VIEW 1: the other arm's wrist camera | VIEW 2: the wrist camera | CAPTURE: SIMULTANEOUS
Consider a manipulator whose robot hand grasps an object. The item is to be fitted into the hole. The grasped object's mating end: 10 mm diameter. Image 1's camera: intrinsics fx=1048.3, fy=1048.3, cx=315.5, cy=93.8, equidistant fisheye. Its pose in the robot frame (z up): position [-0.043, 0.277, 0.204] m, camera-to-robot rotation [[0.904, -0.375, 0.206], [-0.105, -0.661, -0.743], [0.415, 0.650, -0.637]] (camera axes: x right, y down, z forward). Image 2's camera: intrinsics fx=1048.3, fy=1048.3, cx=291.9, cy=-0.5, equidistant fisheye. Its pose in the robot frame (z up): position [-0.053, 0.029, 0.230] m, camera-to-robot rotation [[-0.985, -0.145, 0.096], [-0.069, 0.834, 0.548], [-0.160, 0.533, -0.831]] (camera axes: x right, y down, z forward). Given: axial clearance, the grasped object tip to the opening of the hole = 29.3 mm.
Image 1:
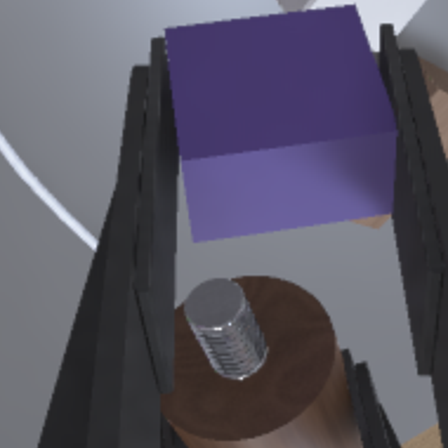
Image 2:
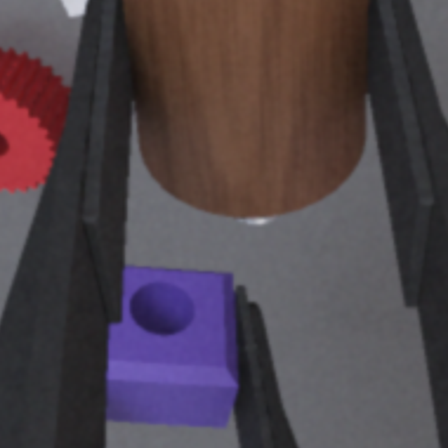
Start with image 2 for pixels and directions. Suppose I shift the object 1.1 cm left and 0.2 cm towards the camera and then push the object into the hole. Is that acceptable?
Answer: No. Tilt the object's back end 11° right and 3° away from the camera, pivoting on its tip. Then make that move, and guide it straight in.
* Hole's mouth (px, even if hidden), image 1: [280, 162]
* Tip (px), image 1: [213, 302]
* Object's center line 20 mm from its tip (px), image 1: [246, 368]
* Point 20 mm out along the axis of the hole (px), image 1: [285, 256]
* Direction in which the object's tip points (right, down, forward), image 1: [-0.20, -0.70, -0.68]
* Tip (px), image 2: [255, 200]
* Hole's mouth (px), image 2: [162, 308]
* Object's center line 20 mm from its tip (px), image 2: [251, 106]
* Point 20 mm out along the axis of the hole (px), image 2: [174, 235]
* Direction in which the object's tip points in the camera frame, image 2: [0.01, 0.78, 0.63]
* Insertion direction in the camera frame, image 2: [-0.18, 0.78, 0.60]
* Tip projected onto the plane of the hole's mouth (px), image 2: [228, 311]
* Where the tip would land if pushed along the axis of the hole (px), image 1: [195, 172]

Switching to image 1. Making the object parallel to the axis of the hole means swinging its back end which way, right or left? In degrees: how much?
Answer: 11° left

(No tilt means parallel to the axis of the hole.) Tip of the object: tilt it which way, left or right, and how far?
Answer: 11° to the right
